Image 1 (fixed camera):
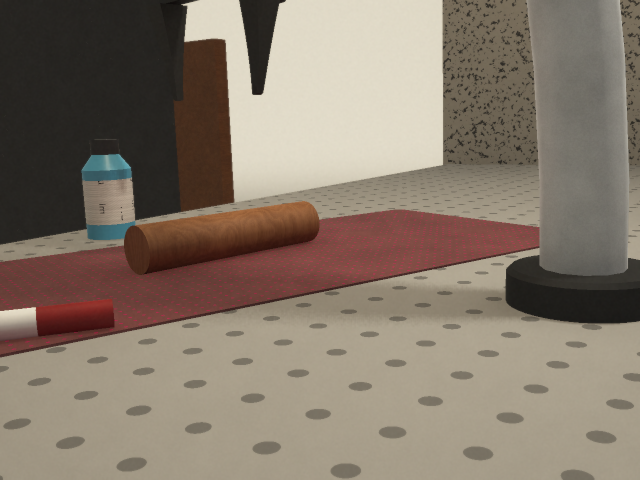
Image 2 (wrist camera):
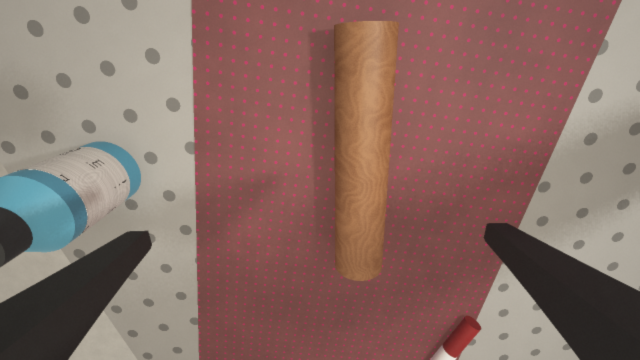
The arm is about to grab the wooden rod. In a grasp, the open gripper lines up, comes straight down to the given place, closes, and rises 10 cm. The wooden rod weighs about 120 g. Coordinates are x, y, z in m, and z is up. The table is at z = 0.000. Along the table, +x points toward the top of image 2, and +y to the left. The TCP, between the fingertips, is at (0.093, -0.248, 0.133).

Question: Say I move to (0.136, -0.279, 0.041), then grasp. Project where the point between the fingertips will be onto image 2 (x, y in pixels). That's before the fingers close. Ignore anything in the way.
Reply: (371, 78)

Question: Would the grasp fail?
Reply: Yes.

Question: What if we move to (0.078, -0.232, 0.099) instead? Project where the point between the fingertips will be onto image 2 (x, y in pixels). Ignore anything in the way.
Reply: (282, 222)

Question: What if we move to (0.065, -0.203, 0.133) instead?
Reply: (194, 301)

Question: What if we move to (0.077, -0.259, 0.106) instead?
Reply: (342, 233)

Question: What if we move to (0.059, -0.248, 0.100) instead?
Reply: (317, 258)
